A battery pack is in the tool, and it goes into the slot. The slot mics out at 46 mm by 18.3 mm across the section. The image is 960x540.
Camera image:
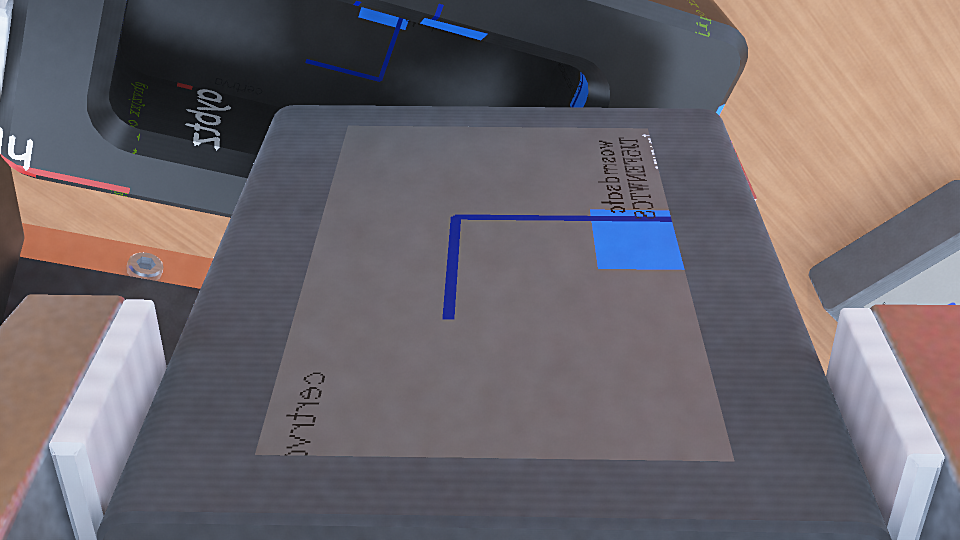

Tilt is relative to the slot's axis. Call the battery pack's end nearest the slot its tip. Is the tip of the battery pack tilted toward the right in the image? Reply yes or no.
yes

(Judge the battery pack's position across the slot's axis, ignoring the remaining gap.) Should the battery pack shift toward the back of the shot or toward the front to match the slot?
Toward the front

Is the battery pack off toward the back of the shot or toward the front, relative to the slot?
Toward the back

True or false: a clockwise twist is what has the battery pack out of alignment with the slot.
False

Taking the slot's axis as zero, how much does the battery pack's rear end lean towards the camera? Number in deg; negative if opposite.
7

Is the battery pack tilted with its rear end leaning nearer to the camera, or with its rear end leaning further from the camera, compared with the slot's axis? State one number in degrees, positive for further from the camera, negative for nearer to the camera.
-7

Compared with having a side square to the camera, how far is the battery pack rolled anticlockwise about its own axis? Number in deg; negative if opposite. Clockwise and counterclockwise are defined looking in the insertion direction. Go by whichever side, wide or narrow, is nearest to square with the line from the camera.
0

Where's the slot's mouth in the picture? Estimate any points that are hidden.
x=359, y=105

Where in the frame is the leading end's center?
x=496, y=180

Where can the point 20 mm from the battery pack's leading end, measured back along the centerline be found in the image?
x=495, y=291

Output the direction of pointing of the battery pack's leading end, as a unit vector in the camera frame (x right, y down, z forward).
[0.02, -0.54, 0.84]

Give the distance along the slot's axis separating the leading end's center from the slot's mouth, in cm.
0.50

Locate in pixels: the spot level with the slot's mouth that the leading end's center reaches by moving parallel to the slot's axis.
x=488, y=154
